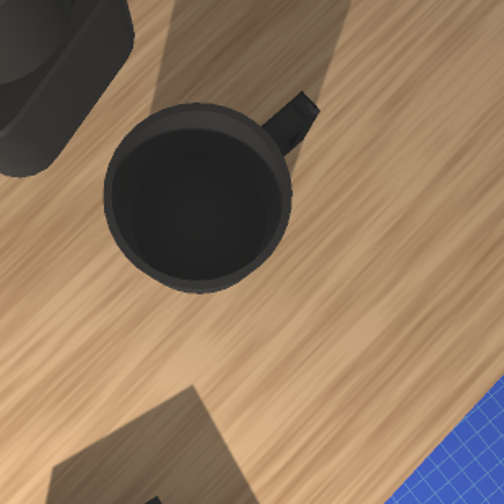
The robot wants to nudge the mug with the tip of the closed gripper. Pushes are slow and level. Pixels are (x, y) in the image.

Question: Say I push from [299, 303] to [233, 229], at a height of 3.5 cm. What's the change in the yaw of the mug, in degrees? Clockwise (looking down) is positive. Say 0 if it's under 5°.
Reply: 0
